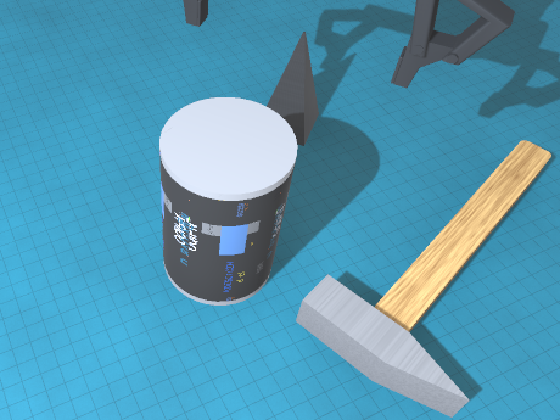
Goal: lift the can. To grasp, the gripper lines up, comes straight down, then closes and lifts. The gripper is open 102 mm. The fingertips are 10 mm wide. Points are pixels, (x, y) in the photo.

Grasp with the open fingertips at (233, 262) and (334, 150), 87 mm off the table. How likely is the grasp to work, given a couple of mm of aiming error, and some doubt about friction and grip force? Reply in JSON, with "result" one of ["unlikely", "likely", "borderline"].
{"result": "unlikely"}
